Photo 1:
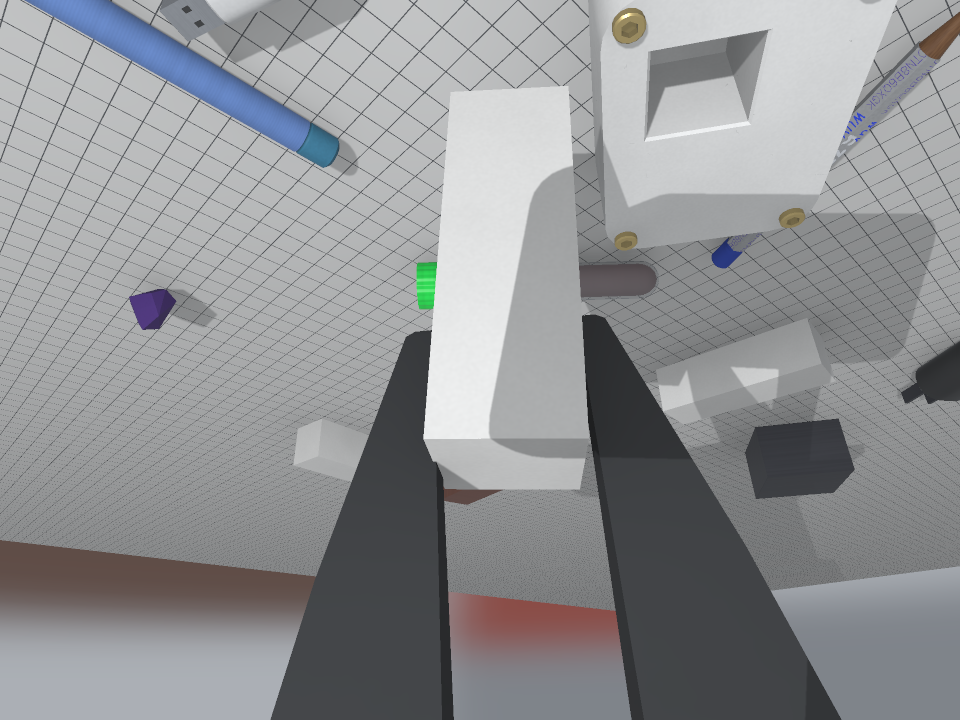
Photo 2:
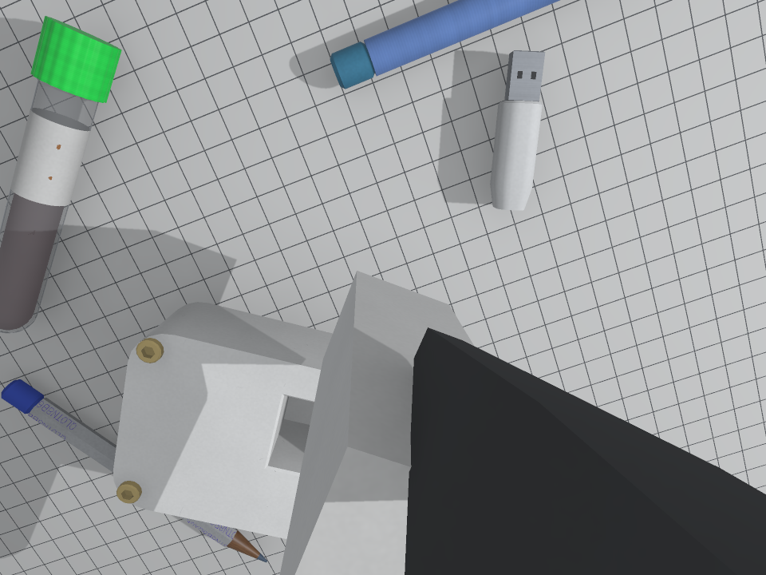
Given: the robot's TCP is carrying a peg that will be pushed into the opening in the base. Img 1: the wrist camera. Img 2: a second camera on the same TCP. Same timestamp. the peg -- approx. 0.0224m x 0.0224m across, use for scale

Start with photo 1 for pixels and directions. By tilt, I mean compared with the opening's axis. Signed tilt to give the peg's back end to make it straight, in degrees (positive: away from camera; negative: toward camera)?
+1.5°

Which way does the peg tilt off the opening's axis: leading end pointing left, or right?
right

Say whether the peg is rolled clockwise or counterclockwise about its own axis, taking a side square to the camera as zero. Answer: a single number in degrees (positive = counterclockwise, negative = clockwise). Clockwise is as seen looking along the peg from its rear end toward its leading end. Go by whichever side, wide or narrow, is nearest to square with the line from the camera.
2.6

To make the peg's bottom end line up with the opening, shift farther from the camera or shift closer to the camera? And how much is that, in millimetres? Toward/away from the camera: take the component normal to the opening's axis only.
farther, 13.5 mm

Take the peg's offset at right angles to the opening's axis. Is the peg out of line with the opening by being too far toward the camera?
Yes

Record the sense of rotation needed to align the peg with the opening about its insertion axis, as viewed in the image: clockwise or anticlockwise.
anticlockwise

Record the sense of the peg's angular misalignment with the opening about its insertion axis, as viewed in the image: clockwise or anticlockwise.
clockwise
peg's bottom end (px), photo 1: (511, 135)
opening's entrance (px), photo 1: (702, 90)
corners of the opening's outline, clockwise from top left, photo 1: (651, 53), (769, 32), (748, 123), (646, 139)
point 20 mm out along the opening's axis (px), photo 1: (721, 157)
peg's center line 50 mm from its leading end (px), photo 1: (509, 346)
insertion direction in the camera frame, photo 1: [-0.02, -0.88, 0.48]
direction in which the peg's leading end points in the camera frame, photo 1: [0.03, -0.87, 0.49]
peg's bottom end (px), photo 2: (385, 332)
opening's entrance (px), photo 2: (316, 441)
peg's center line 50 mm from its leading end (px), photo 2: (402, 456)
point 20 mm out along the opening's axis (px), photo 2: (305, 490)
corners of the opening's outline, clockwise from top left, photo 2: (283, 396), (366, 415), (346, 484), (267, 467)
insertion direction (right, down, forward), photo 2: [-0.01, -0.28, 0.96]
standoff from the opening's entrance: 13.5 mm
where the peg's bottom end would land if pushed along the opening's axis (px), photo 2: (384, 312)
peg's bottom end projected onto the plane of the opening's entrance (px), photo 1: (508, 91)

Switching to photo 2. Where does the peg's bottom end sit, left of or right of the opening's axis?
right
